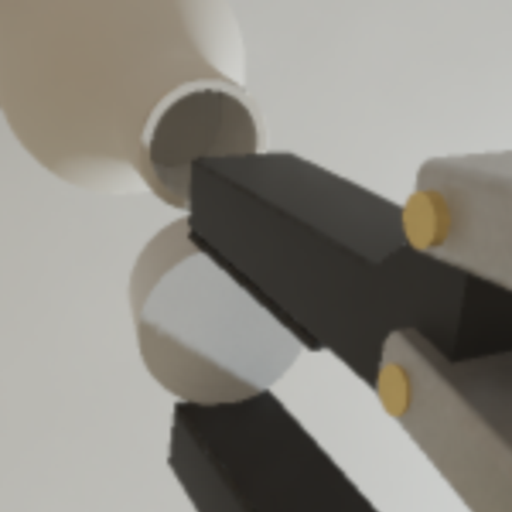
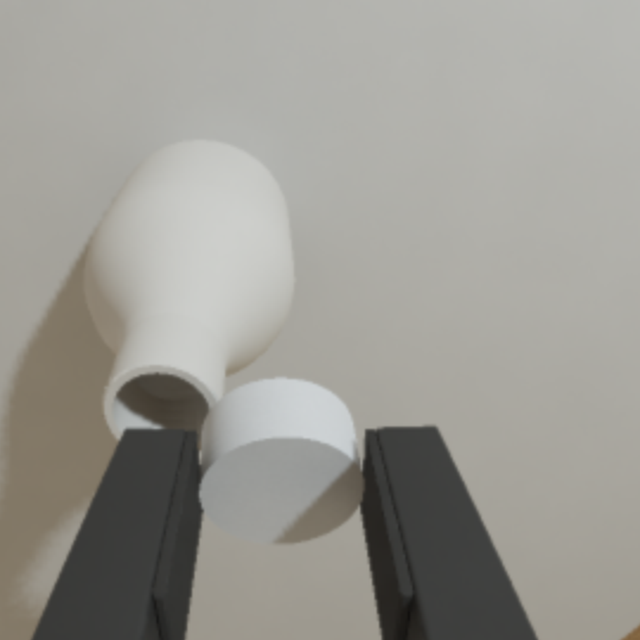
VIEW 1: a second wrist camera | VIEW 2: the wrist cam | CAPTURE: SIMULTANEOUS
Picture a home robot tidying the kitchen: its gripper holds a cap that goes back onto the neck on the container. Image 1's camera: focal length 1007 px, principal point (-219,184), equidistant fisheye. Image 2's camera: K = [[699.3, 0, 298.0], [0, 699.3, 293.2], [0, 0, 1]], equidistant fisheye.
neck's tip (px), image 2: (161,414)
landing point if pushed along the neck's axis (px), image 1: (197,270)
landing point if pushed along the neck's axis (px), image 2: (276,413)
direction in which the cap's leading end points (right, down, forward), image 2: [-0.07, -0.54, 0.84]
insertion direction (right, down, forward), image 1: [0.09, -0.32, 0.94]
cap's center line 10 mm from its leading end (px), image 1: (221,318)
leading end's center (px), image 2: (277,435)
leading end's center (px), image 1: (208,286)
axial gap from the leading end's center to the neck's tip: 6.2 mm
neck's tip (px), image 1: (204,146)
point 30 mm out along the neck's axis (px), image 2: (137,542)
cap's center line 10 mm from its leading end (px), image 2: (281,481)
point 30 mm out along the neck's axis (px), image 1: (278,218)

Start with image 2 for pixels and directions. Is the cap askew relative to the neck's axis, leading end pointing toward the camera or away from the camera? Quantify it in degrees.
toward, 7°

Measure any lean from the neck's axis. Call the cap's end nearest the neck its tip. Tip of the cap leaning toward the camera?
Yes

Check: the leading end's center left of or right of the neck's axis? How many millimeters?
right, 19.5 mm

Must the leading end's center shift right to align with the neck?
no
